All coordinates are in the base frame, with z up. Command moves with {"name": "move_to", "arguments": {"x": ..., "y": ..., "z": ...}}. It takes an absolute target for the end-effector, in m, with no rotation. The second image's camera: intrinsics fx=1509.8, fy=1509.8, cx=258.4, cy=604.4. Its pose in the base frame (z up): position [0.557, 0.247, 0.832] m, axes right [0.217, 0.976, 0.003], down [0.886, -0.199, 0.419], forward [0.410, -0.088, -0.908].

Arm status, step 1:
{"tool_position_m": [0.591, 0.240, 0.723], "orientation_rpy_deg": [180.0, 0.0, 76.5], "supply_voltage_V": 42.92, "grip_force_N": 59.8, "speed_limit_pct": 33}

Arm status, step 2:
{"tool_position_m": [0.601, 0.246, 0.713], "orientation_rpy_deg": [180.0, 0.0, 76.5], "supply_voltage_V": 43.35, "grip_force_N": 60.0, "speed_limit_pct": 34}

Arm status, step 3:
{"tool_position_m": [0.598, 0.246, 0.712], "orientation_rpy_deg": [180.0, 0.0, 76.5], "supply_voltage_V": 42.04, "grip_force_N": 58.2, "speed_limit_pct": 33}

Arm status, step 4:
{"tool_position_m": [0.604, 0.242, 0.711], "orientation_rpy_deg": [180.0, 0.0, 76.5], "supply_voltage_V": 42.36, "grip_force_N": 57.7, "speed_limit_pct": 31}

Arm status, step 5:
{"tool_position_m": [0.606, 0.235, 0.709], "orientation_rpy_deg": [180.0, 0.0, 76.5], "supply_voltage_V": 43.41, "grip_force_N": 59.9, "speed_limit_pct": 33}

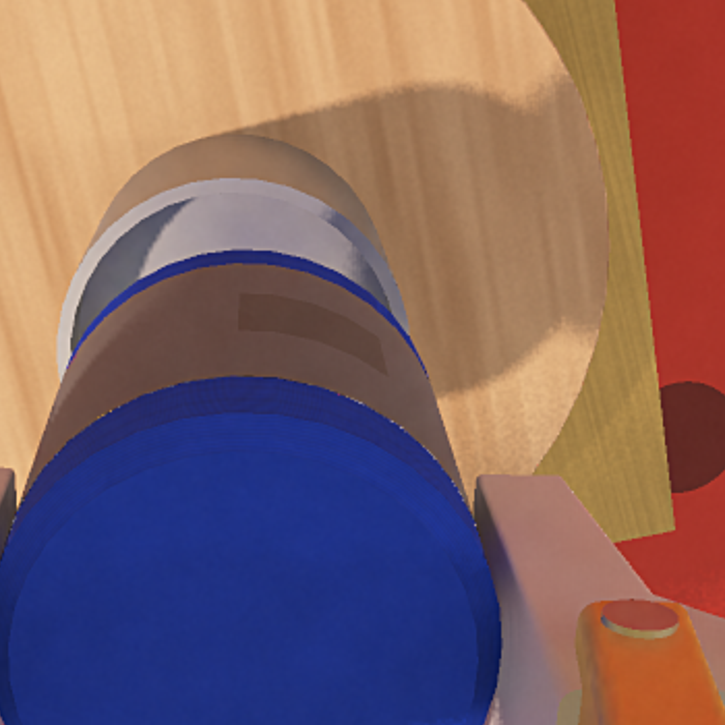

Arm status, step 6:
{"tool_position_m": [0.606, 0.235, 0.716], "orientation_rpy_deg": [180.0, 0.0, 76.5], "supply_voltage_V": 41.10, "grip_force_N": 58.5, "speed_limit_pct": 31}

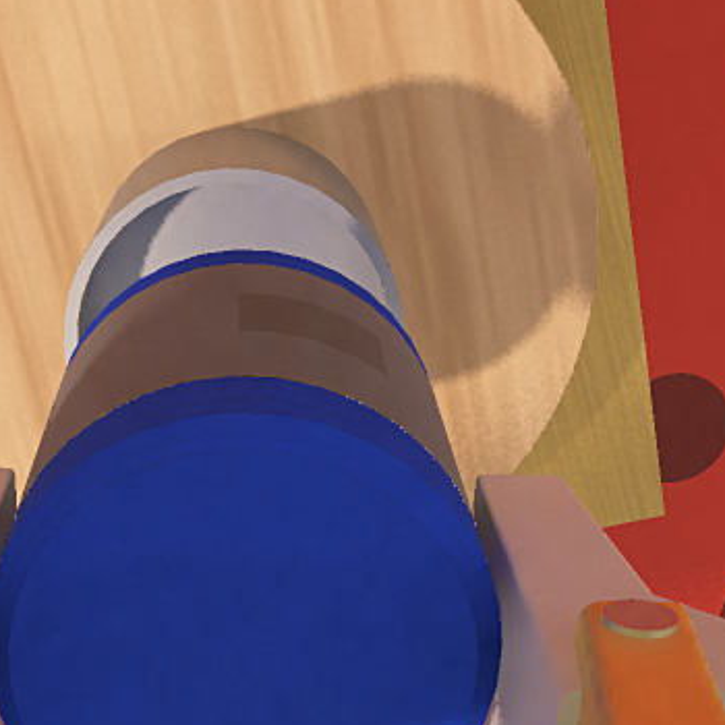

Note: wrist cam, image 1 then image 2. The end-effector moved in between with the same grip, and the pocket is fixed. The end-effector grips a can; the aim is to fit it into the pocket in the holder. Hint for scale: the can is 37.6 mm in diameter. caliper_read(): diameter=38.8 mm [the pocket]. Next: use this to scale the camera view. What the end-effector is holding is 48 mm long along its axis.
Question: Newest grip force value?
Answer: 58.5 N
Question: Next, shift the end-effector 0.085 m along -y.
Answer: {"name": "move_to", "arguments": {"x": 0.606, "y": 0.150, "z": 0.716}}
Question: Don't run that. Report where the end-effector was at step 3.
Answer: [0.598, 0.246, 0.712]
